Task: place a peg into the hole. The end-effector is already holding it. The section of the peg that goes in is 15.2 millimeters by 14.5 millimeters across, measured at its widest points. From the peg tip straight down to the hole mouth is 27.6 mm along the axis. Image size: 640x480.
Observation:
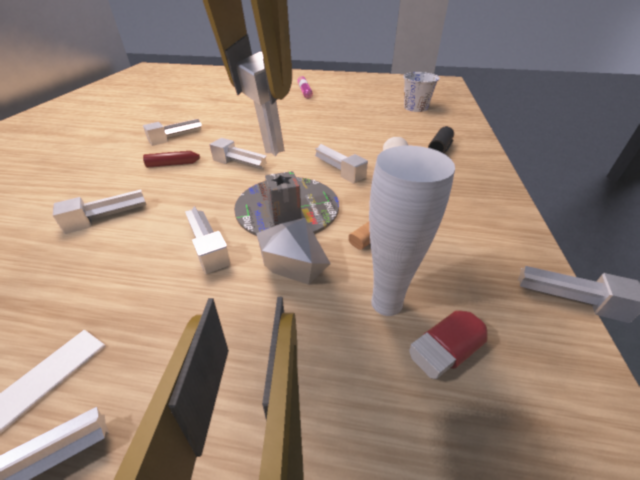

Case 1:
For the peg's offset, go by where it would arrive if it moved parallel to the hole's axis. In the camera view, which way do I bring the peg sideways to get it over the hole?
To the right
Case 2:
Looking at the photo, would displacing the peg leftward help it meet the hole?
No
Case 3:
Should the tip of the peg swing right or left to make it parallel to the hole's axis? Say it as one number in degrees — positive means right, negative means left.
-4.3
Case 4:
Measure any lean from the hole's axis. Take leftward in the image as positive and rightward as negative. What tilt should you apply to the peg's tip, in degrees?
4.3°
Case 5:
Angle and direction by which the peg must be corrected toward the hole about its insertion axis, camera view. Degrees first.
25.4° clockwise
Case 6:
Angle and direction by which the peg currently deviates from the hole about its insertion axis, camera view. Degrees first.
25.4° counterclockwise
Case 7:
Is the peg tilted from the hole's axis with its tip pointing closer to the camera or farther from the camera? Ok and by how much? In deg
13.6° farther
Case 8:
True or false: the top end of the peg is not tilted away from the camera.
True
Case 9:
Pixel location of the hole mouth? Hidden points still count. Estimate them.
(282, 180)
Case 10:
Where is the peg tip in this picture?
(275, 150)
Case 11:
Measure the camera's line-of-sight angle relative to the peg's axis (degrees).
51.1
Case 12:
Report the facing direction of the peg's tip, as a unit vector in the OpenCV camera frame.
[0.04, 0.59, 0.81]
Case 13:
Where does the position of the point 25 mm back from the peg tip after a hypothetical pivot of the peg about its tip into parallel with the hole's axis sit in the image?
(271, 118)
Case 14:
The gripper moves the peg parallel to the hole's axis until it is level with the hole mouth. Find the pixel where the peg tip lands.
(278, 180)
